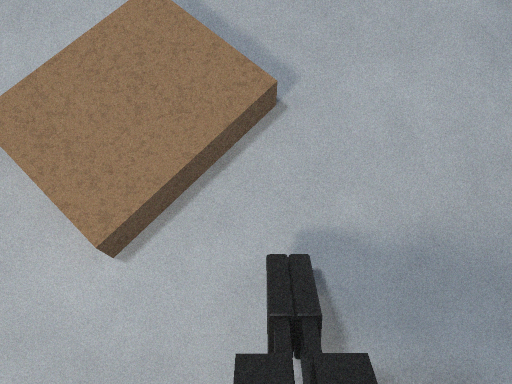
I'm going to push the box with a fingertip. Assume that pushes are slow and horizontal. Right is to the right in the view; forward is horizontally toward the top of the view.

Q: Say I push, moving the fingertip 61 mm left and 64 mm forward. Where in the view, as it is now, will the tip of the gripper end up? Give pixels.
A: (154, 137)

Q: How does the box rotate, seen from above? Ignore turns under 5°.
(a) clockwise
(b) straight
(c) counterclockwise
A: b

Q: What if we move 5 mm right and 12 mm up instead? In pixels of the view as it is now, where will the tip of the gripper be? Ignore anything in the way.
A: (303, 268)
